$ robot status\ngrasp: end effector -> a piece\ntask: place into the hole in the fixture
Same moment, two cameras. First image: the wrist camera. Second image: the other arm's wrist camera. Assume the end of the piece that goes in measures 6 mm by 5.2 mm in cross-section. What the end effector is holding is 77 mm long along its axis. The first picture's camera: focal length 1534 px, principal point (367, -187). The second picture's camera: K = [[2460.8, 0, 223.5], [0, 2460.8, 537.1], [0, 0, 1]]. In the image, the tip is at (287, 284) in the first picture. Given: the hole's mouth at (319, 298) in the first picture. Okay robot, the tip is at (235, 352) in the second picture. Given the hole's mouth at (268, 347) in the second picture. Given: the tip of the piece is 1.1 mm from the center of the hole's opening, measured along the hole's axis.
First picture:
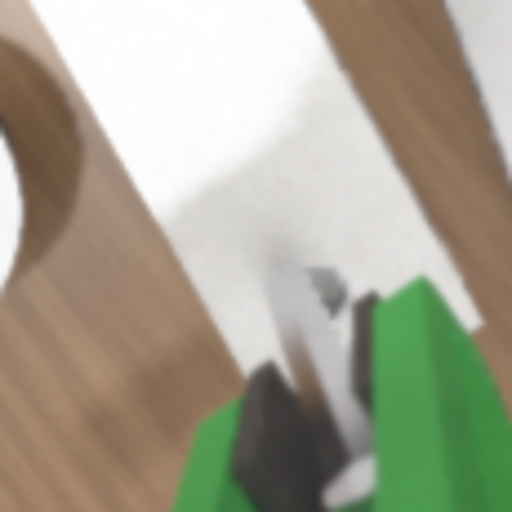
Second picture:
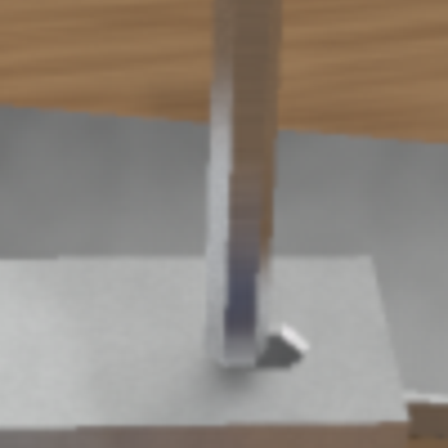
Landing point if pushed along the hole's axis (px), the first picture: (287, 281)
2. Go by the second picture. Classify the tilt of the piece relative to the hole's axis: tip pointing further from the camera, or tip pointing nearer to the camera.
Nearer
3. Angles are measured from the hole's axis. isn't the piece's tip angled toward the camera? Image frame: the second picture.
yes
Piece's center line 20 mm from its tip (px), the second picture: (242, 163)
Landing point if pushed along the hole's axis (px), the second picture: (234, 362)
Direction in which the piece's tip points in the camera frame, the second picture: [-0.03, 0.80, 0.60]
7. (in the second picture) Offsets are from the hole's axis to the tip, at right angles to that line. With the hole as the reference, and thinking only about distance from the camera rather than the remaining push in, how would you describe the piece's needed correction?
Further from the camera
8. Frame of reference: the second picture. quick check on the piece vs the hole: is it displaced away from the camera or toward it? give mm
toward the camera, 2.7 mm
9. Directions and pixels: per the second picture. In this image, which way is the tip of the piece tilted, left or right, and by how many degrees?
Right, 2 degrees
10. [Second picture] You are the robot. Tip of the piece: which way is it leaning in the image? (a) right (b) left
a
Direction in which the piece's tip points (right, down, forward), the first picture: [-0.13, 0.10, 0.99]
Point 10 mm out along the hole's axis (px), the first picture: (322, 324)
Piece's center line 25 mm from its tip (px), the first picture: (309, 336)
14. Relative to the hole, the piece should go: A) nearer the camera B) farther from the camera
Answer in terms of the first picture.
B
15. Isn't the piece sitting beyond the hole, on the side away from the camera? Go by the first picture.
No
